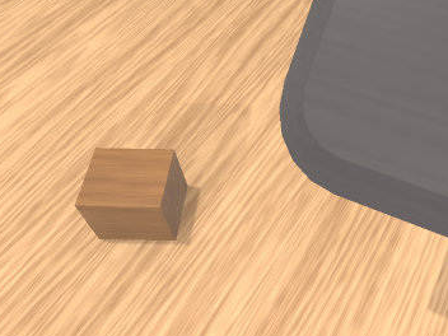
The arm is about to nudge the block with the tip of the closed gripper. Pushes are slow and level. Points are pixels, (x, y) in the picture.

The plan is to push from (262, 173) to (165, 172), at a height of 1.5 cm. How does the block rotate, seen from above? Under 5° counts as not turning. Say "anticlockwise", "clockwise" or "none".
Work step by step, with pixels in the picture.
In the picture, it goes mostly left.
The center of mass is at (136, 194).
The push's line passes above the center of mass.
Pushing left, above the center of mass, turns it counterclockwise.
Answer: anticlockwise
